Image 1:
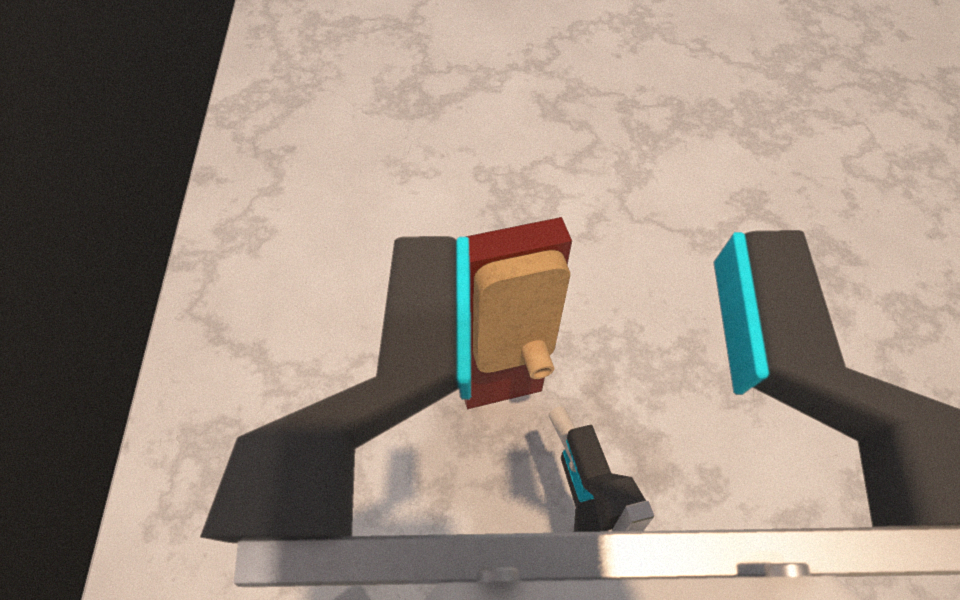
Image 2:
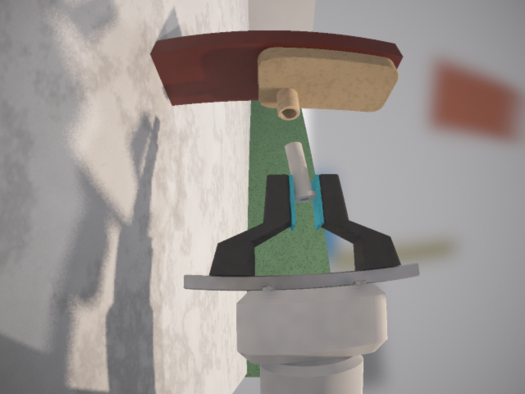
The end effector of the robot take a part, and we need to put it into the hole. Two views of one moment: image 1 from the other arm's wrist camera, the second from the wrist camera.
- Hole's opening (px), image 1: [542, 372]
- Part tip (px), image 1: [556, 412]
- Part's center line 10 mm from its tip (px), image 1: [566, 430]
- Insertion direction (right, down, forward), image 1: [-0.26, -0.81, 0.53]
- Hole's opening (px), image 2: [288, 113]
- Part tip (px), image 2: [293, 145]
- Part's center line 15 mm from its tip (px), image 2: [299, 174]
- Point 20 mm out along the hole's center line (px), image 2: [291, 145]
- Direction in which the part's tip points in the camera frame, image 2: [-0.15, -0.95, 0.28]
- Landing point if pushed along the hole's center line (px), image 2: [290, 113]
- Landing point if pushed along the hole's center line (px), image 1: [542, 372]

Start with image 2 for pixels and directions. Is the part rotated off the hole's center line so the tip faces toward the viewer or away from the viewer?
Toward

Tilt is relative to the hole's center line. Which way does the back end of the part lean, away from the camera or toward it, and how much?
Away from the camera, 6 degrees.

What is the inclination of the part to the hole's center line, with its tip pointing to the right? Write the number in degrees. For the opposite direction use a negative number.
-7

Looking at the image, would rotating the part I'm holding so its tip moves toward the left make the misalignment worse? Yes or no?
Yes
